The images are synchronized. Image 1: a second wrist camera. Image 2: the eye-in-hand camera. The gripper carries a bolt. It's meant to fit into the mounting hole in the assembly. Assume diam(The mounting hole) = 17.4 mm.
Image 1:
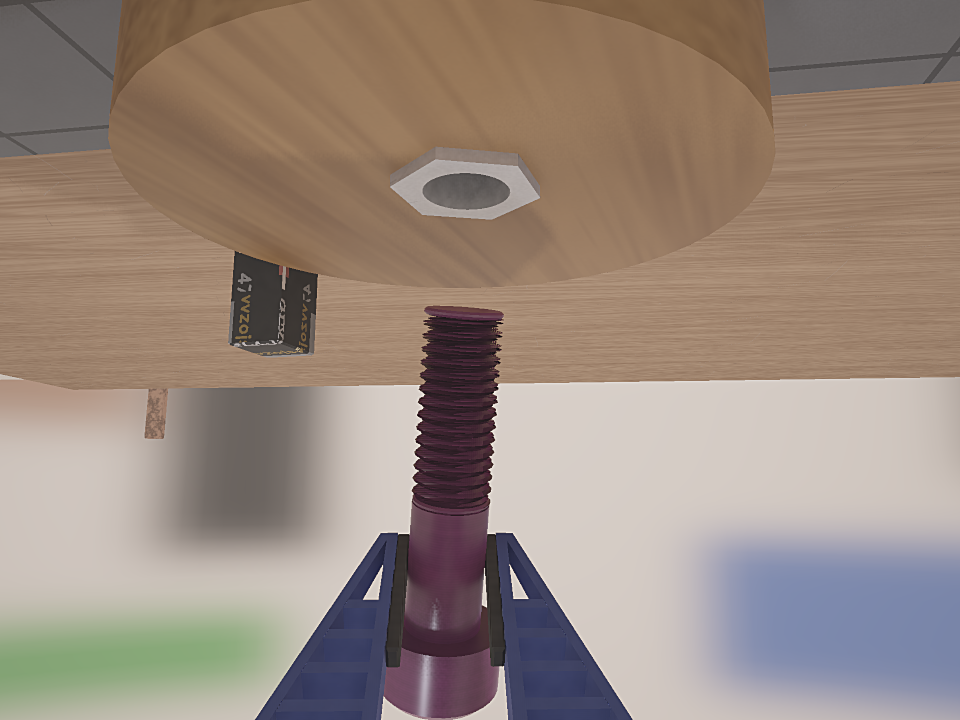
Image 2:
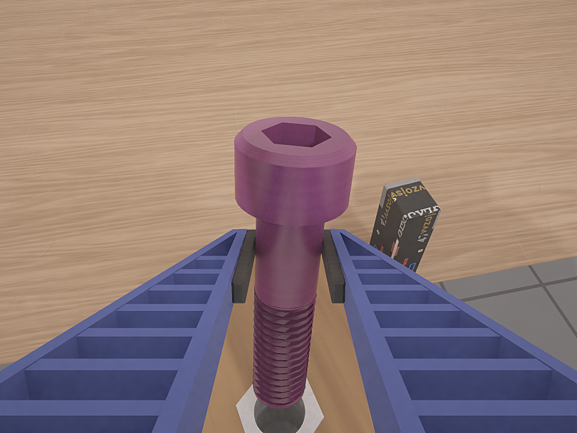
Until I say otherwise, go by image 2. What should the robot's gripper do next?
Tilt the bolt's tail end 4 deg left and 18 deg towards the camera, pivoting on its tip. Then push it straight in.
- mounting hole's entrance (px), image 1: (466, 192)
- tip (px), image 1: (464, 309)
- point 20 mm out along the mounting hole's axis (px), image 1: (465, 290)
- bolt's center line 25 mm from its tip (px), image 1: (455, 436)
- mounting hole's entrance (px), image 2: (279, 410)
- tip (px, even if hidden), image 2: (278, 386)
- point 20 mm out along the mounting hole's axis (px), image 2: (278, 391)
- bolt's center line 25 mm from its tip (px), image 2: (283, 325)
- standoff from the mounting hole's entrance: 23.7 mm
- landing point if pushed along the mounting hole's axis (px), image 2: (280, 409)
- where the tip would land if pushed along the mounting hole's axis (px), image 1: (465, 193)

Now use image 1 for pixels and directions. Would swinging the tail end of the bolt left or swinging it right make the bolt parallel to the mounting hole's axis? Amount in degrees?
4 deg right
